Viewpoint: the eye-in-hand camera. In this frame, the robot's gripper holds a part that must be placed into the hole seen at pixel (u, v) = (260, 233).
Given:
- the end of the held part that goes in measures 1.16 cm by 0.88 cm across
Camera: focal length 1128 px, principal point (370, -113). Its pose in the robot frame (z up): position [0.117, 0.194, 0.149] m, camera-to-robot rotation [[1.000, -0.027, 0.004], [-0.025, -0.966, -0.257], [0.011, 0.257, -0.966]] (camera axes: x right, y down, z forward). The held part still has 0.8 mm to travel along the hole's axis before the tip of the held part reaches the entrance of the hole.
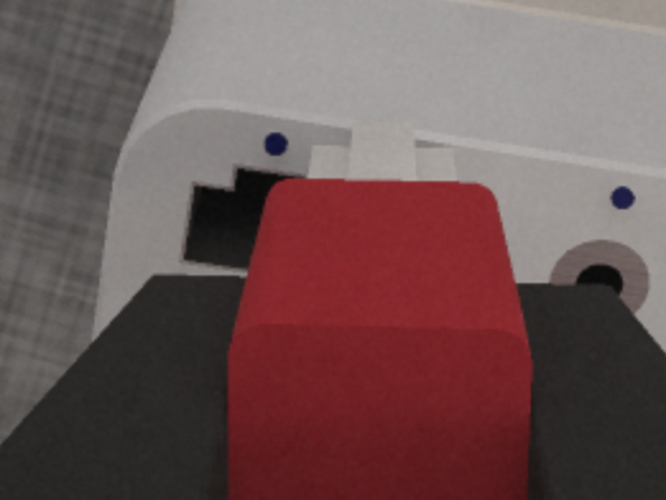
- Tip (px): (381, 183)
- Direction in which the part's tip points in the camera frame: [0.02, -0.15, 0.99]
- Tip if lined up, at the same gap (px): (259, 238)
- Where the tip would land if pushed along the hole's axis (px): (381, 178)

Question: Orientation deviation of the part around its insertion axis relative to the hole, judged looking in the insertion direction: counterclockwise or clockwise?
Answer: counterclockwise

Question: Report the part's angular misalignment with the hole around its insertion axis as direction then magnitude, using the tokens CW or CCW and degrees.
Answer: CCW 9.2

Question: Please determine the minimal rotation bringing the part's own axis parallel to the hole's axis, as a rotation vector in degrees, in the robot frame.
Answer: [7, 1, 0]

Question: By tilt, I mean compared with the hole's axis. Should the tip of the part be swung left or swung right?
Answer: It should be swung left.

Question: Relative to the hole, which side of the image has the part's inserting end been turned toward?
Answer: Right

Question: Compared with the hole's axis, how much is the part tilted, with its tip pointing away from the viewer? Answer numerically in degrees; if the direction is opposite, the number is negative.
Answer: 6.4

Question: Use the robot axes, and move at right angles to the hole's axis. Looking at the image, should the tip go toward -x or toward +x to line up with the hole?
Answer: -x

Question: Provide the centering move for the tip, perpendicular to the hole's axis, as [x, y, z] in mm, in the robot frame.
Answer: [-10.5, -4.9, 0.0]

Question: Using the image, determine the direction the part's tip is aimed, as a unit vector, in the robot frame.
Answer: [0.02, -0.11, -0.99]

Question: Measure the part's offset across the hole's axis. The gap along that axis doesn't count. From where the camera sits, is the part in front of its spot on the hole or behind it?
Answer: in front

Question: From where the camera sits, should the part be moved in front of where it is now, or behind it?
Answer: behind
